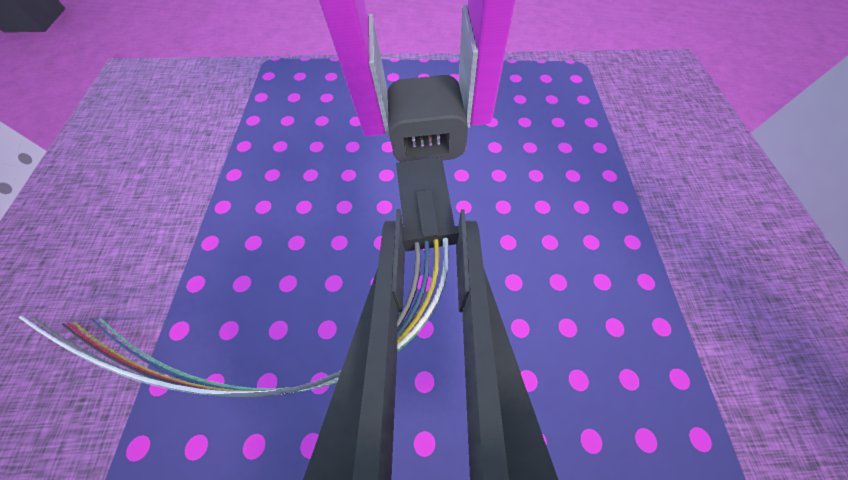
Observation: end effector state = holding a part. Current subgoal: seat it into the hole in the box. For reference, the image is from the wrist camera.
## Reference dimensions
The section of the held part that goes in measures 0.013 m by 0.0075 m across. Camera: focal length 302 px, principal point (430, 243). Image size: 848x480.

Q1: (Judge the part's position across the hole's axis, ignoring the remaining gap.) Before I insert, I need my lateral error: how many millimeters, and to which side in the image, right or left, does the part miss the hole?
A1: 2.8 mm, left
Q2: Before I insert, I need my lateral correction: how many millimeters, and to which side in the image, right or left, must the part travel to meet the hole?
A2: 2.8 mm, right
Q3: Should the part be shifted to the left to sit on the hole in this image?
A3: No
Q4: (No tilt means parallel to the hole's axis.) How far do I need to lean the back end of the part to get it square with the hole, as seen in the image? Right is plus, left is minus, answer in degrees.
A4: -2°
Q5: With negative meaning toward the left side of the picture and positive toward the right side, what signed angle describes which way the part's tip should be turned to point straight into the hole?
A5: +2°
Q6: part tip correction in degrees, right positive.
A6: 2
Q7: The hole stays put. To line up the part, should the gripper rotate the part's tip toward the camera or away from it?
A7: Rotate the tip 6° away from the camera.
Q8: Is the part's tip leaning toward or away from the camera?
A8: It's leaning toward the camera.
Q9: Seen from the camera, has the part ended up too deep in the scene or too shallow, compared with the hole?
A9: Too deep
